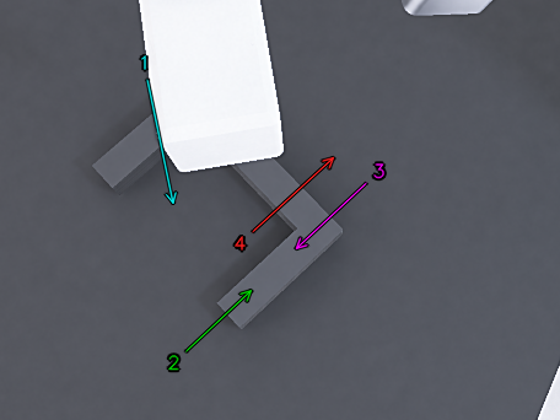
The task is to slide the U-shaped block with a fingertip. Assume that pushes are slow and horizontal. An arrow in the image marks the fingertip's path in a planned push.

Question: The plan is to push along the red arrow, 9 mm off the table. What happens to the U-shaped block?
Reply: It slides, and turns counterclockwise by about 30° (seen from above).
